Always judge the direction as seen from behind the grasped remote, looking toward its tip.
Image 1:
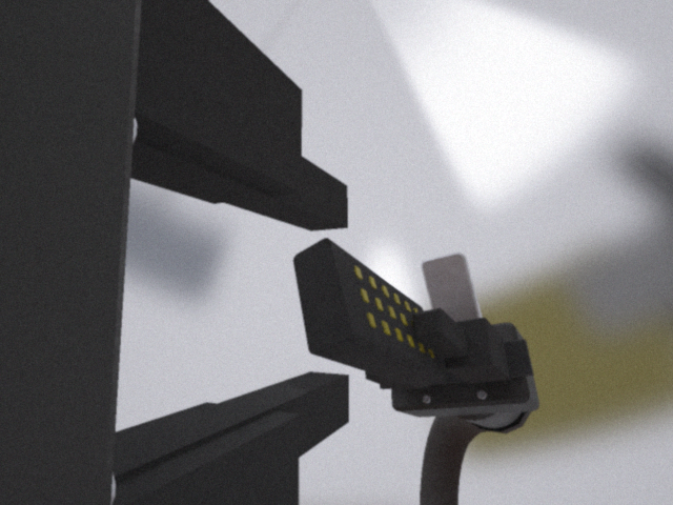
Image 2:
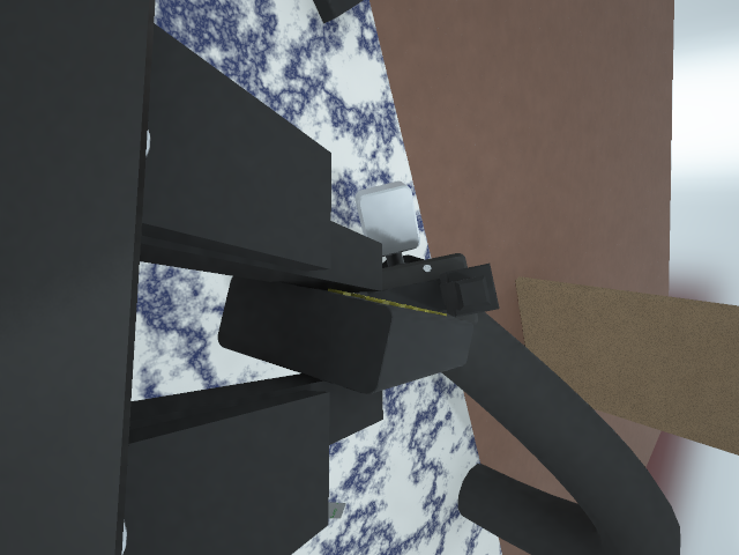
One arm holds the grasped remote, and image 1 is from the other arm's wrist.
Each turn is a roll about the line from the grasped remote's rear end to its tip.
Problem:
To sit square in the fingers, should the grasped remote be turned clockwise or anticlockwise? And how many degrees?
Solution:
anticlockwise, 13.5°
